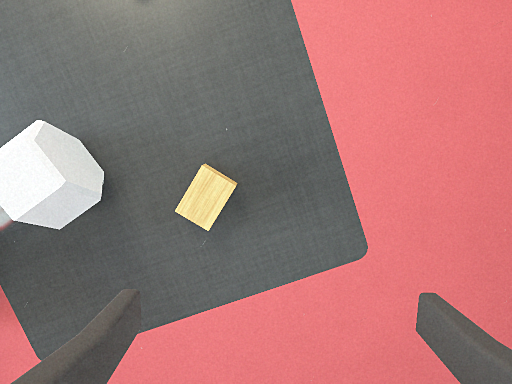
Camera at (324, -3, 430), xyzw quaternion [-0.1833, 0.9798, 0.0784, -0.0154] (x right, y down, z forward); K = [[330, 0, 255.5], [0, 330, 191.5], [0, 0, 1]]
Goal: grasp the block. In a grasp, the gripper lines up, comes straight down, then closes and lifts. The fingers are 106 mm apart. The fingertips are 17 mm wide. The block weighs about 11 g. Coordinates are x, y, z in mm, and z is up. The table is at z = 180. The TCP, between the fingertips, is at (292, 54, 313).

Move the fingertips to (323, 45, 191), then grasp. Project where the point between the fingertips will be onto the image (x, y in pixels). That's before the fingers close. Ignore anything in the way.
(233, 200)

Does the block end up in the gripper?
Yes.
